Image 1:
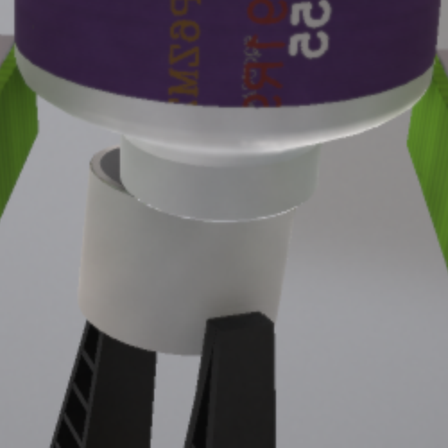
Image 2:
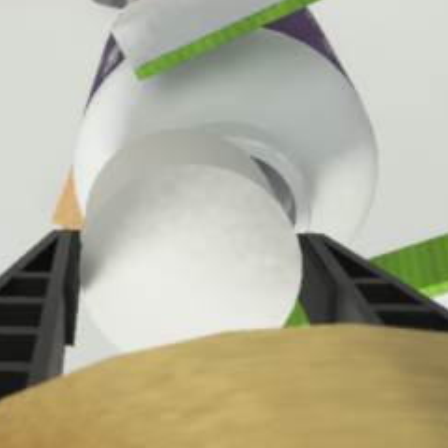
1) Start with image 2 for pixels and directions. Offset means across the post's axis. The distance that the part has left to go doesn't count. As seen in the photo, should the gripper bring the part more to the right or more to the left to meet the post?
It should bring it more to the right.
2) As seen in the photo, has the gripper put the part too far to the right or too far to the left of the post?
It has put it too far to the left.
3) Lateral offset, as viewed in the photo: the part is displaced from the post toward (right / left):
Left
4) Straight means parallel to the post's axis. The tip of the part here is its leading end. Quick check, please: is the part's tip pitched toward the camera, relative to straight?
No
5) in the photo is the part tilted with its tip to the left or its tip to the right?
left
